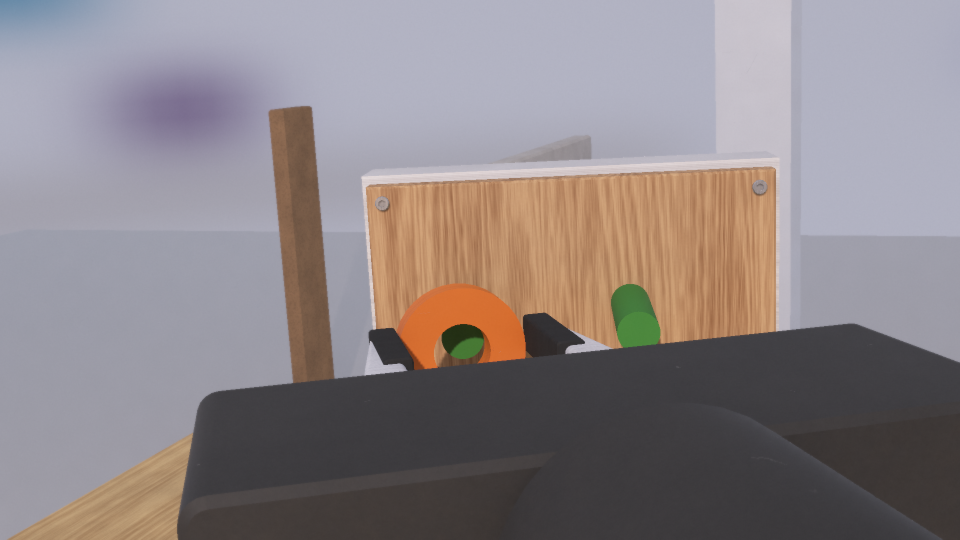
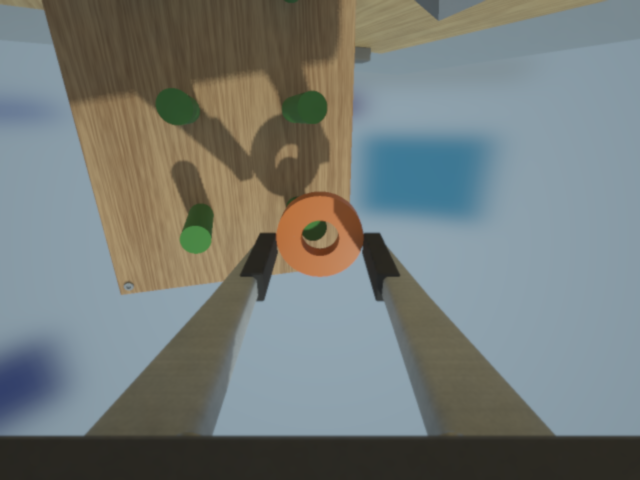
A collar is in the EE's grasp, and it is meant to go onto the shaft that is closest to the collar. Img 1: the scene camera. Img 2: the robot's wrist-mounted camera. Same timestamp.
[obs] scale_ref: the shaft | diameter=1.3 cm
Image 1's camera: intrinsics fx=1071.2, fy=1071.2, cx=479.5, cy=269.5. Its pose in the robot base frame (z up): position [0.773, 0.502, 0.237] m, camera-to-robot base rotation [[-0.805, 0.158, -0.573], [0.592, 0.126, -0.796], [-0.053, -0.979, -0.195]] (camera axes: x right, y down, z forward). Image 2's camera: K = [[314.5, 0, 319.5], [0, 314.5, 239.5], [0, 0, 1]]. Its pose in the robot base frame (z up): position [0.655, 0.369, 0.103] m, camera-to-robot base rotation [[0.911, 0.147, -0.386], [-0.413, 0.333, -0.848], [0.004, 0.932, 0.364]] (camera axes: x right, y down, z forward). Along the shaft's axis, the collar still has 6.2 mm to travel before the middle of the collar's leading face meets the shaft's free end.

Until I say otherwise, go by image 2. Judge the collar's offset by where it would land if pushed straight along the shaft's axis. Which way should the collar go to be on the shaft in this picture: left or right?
left

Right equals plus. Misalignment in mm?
1 mm
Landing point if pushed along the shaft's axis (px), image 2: (316, 227)
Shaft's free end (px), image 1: (462, 338)
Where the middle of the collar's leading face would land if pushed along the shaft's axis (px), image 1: (459, 340)
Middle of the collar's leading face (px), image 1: (457, 345)
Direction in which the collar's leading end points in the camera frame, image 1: [-0.20, -0.15, 0.97]
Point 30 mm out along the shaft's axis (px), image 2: (334, 252)
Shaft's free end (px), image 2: (314, 228)
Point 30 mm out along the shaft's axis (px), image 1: (453, 366)
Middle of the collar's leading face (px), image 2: (320, 231)
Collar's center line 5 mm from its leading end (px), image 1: (460, 349)
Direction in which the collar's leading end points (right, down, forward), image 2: [0.00, -0.39, 0.92]

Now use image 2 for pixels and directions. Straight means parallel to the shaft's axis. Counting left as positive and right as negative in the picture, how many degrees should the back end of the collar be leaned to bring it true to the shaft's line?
-16°

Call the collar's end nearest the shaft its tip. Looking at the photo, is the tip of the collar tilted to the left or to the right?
To the right.

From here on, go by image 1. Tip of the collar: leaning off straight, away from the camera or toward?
Away

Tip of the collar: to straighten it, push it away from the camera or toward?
Toward
